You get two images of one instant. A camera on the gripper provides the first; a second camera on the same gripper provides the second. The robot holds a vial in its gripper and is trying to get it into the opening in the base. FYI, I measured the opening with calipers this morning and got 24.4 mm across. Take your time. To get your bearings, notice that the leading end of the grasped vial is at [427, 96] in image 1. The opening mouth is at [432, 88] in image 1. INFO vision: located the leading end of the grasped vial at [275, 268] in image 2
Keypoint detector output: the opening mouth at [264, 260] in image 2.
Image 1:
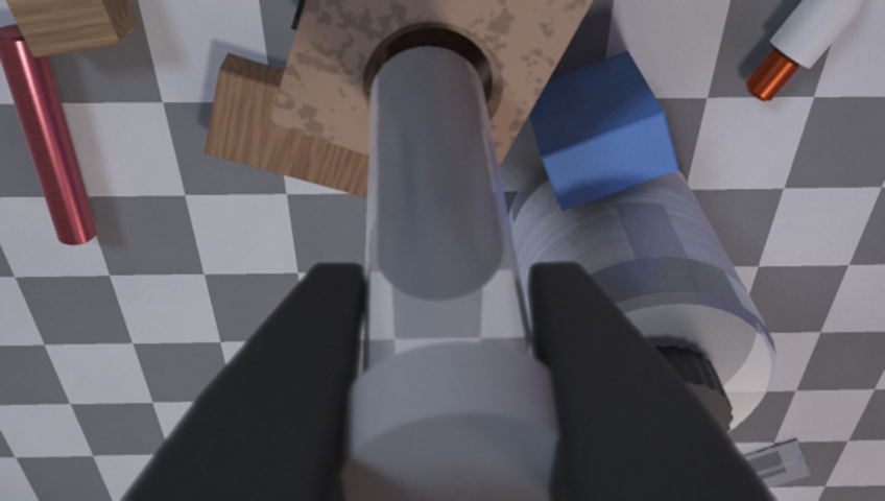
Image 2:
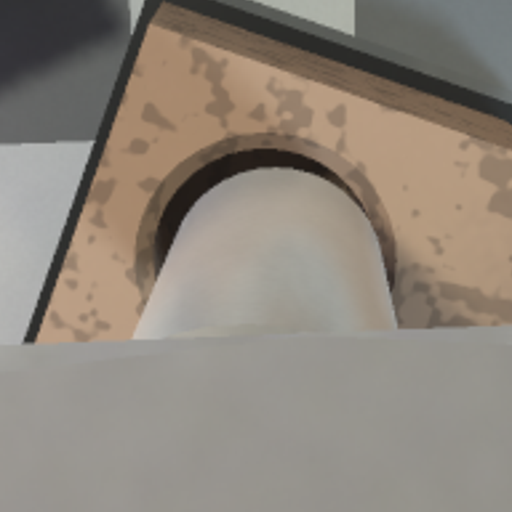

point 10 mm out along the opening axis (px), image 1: [432, 114]
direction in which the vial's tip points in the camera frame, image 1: [-0.06, -0.66, 0.75]
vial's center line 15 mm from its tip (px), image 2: [272, 301]
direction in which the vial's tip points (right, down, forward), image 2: [0.17, -0.17, 0.97]
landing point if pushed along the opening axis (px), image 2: [274, 261]
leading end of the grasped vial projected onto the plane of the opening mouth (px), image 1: [427, 88]
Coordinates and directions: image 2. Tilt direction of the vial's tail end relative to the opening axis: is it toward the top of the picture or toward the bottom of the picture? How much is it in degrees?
0°
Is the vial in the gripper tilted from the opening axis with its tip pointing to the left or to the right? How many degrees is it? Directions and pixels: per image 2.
right, 3°
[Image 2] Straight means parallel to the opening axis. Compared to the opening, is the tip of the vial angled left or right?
Right.
